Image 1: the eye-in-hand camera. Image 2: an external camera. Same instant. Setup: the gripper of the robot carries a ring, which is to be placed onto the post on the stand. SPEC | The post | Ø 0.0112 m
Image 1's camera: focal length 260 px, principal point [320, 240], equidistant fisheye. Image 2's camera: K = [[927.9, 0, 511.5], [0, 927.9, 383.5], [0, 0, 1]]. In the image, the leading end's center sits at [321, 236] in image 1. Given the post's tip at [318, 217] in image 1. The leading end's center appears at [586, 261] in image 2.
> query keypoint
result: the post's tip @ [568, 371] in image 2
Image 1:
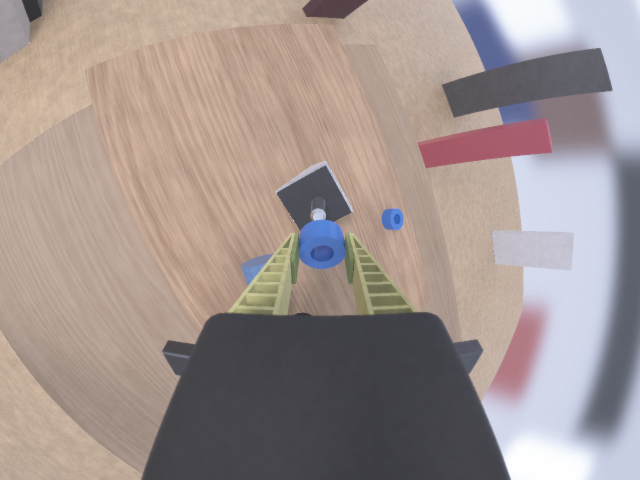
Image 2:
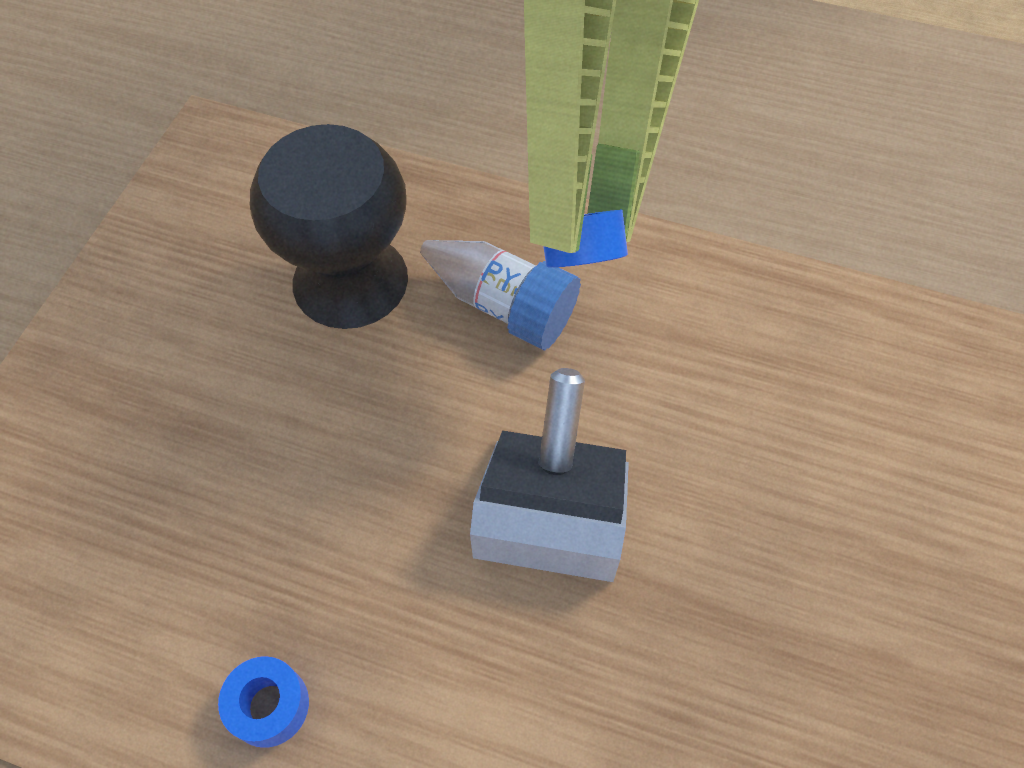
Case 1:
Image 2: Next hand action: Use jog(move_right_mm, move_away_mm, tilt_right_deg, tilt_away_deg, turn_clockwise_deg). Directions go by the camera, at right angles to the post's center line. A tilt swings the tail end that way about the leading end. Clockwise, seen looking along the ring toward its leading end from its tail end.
jog(-0.7, 3.0, 16, -8, 0)
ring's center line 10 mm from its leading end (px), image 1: [322, 248]
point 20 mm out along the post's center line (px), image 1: [317, 228]
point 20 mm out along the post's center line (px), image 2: [577, 312]
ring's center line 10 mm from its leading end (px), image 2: [582, 228]
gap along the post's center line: 37 mm
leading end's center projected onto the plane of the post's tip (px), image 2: [570, 375]
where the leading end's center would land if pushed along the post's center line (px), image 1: [321, 214]

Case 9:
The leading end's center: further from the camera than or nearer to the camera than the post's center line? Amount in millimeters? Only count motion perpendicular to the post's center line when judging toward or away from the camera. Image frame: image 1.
2 mm nearer
